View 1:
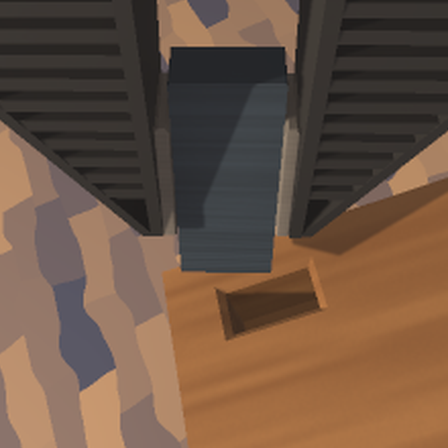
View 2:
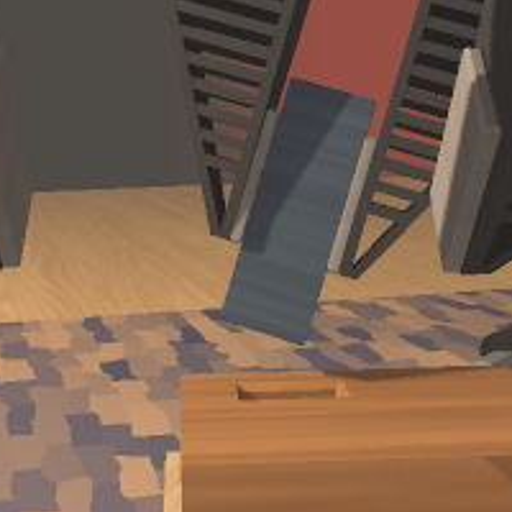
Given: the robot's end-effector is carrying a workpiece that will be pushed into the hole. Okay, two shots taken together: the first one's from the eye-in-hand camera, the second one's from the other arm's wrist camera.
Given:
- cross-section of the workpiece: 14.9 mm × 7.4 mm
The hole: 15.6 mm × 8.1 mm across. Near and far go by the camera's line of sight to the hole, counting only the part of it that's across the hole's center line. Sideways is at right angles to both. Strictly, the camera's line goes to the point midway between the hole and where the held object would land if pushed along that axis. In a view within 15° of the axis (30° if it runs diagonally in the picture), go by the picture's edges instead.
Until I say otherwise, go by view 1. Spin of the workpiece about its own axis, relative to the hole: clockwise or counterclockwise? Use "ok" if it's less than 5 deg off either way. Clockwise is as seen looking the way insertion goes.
Clockwise
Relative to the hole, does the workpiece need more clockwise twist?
No.
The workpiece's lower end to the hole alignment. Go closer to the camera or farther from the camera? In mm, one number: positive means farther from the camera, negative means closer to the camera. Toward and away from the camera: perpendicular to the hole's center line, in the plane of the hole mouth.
-6.1
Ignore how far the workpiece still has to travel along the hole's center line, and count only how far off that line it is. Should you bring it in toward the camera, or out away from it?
In toward the camera
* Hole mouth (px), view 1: (269, 297)
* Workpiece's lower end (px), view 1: (226, 254)
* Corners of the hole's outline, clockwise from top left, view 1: (222, 290), (306, 263), (318, 304), (231, 332)
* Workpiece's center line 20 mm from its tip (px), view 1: (226, 179)
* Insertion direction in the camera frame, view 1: [0.31, 0.58, 0.75]
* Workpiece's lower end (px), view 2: (263, 329)
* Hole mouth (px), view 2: (291, 389)
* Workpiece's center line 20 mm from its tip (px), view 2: (296, 217)
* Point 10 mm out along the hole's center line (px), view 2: (290, 330)
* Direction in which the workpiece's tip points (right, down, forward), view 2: [-0.28, 0.96, 0.02]
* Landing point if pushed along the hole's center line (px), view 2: (264, 382)
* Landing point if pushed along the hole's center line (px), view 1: (241, 278)
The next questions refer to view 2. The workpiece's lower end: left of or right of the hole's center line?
Left
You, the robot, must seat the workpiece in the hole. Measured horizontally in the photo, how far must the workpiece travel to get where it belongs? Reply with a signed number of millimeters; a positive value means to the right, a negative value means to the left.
+4.5 mm
